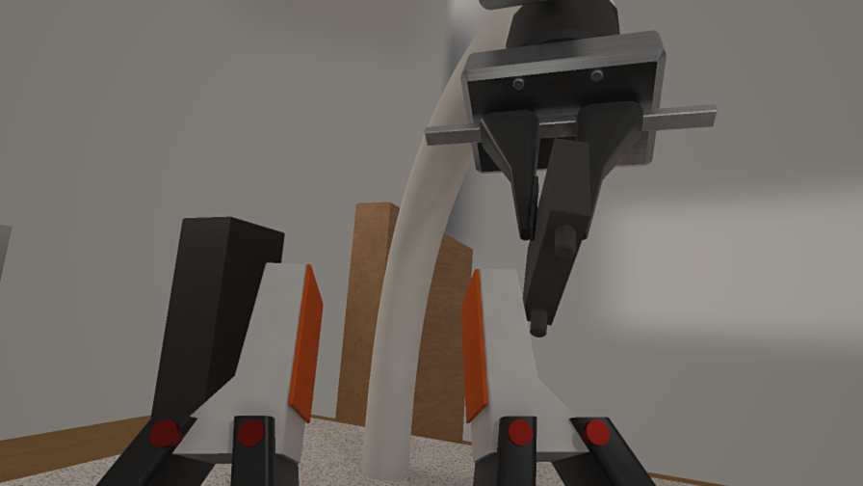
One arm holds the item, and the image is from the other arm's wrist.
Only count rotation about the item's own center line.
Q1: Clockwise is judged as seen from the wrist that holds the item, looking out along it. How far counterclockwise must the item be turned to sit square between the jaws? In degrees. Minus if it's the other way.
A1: -13

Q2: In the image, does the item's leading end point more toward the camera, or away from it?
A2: Toward

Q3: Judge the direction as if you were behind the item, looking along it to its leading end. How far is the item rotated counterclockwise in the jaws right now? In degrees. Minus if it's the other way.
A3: 13
